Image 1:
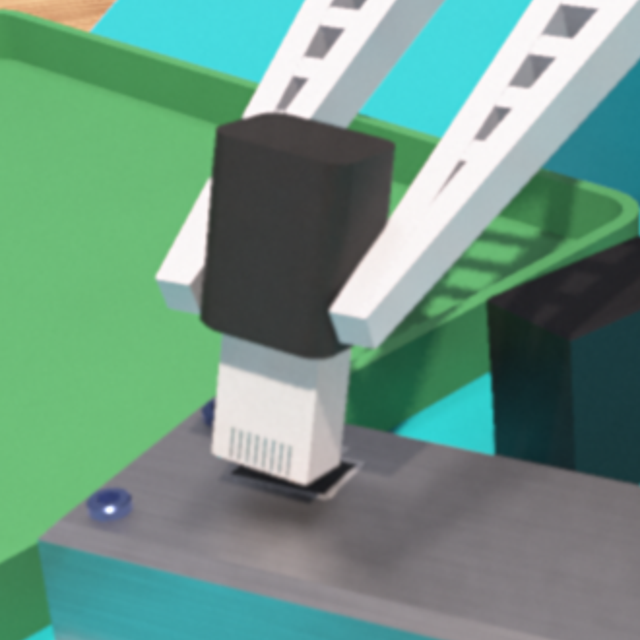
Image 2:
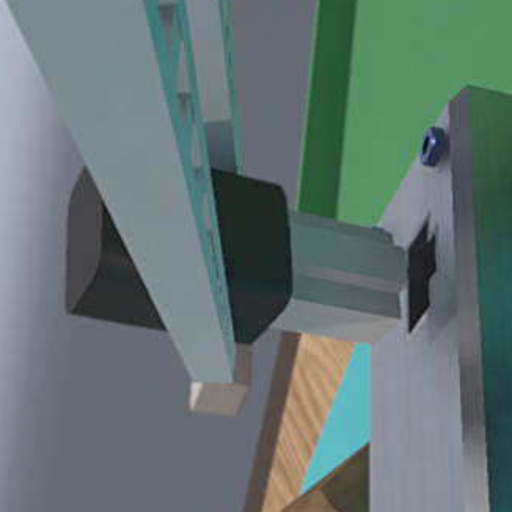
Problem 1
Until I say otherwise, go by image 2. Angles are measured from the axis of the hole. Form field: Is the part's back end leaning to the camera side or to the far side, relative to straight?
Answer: The back end leans 12° to the camera side.
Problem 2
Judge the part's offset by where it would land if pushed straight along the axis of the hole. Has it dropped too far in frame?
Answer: Yes
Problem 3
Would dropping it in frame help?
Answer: No
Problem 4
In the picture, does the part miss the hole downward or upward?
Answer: It misses downward in the picture.
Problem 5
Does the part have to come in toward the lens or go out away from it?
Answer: in
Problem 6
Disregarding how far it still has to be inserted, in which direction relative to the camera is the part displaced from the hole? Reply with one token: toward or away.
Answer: away
